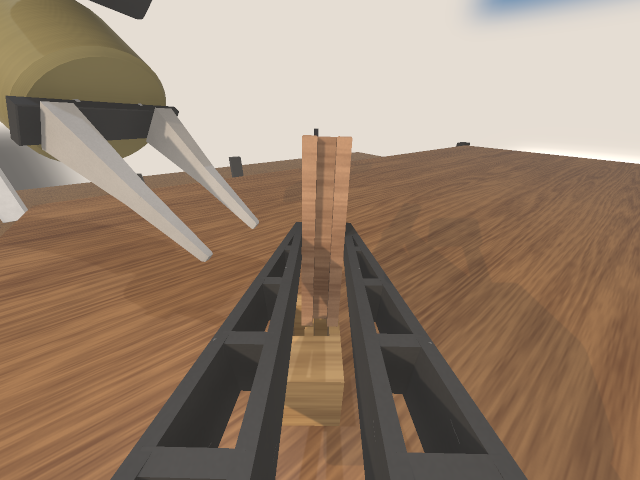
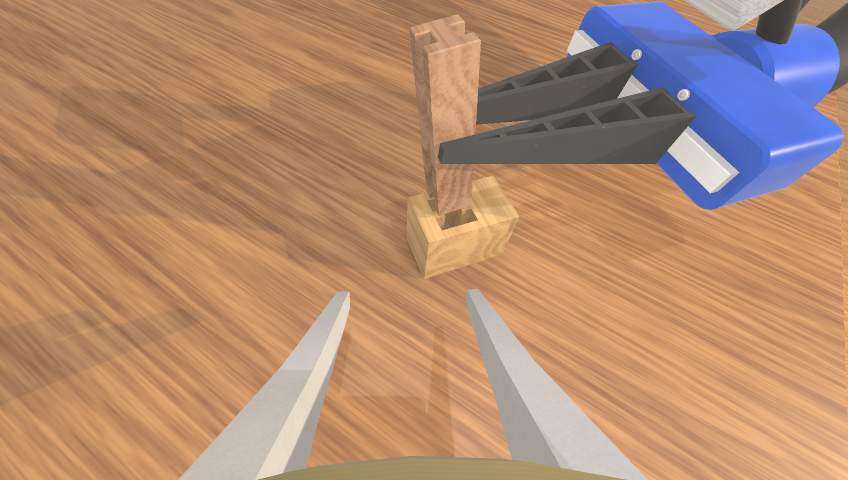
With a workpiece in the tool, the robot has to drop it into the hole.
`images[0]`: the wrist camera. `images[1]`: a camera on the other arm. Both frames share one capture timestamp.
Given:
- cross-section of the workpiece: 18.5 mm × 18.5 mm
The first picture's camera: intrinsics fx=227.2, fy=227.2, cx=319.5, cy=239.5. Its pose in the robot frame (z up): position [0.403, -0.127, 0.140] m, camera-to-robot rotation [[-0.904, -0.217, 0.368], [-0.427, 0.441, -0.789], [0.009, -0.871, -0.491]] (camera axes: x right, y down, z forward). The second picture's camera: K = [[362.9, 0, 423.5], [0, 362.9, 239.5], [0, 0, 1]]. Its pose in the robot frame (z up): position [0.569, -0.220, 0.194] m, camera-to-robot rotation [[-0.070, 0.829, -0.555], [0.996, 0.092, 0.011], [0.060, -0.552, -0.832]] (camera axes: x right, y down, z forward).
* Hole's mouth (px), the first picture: (309, 319)
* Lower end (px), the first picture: (319, 314)
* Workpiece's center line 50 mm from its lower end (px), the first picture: (323, 227)
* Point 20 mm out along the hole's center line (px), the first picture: (309, 292)
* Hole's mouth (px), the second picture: (452, 210)
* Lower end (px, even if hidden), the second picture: (448, 198)
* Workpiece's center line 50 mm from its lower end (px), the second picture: (446, 124)
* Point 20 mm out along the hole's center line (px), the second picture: (457, 185)
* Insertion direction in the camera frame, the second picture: [-0.06, 0.55, 0.83]
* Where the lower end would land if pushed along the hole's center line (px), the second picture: (447, 202)
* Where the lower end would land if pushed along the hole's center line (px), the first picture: (319, 319)

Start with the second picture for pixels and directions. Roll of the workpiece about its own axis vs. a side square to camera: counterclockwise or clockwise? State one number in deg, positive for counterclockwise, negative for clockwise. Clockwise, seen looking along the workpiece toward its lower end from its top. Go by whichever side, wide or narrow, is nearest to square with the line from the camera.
21

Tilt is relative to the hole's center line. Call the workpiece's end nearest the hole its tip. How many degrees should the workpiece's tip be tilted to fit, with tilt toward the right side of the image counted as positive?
-7°

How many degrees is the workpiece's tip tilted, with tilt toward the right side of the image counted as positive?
7°

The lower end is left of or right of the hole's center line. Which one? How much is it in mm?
Left, 3.2 mm

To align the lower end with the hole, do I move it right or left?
Right

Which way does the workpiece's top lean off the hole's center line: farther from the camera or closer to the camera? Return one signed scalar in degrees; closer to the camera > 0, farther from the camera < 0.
3

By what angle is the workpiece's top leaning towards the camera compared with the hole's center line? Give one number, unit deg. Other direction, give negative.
3

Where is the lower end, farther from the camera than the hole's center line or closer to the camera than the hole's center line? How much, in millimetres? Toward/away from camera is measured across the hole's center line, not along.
Farther, 4.6 mm

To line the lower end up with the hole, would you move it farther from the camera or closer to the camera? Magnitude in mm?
Closer, 4.6 mm

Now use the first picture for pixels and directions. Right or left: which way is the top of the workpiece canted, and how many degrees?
Right, 2 degrees

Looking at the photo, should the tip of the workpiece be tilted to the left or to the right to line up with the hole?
To the right.
